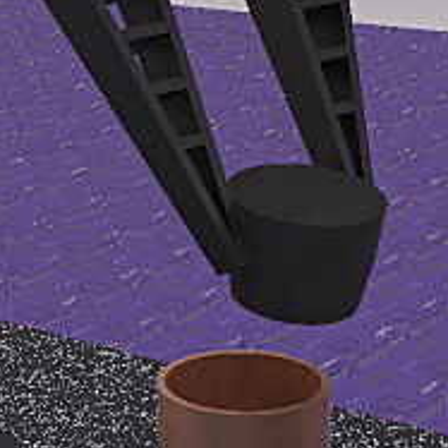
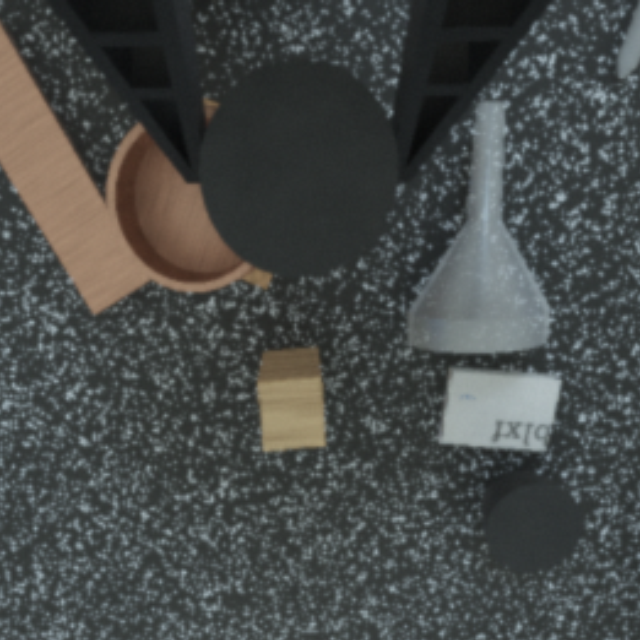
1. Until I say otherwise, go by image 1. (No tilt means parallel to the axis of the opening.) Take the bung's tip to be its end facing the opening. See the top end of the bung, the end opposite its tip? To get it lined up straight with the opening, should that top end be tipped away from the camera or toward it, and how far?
Away from the camera, 6 degrees.
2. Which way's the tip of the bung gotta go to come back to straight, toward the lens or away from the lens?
Toward
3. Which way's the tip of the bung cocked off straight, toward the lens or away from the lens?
Away
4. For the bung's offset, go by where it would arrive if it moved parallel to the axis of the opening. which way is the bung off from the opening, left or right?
right
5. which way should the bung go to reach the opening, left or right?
left
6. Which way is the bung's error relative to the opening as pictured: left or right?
Right
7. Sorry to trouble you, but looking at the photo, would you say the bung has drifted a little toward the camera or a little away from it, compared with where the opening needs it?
away
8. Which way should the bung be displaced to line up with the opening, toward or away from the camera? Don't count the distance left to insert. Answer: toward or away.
toward
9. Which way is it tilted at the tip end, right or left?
left
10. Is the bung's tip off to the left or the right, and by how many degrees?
The left, 6°
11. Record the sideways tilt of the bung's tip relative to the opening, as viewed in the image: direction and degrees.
Left, 6°
